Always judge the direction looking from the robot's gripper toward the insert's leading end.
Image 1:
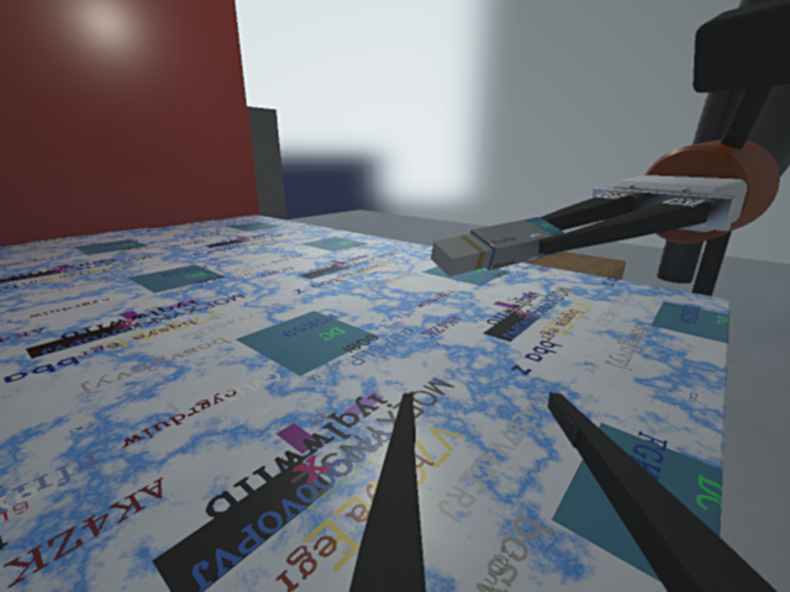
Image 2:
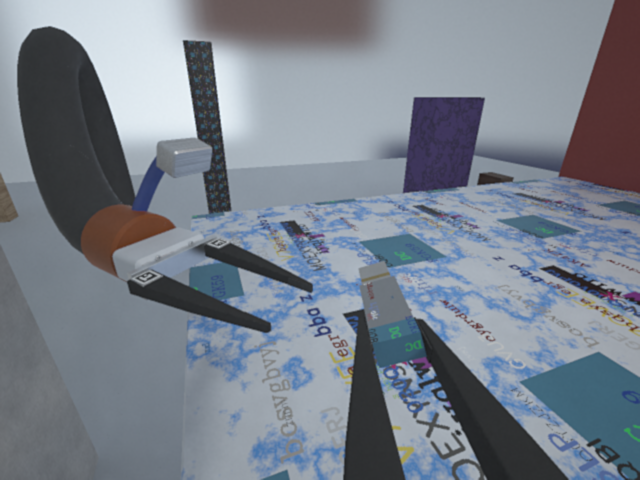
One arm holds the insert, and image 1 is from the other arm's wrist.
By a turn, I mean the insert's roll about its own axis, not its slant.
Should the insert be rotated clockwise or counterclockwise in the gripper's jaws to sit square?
clockwise
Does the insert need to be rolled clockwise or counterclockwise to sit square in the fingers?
clockwise
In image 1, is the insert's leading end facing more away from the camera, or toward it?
toward
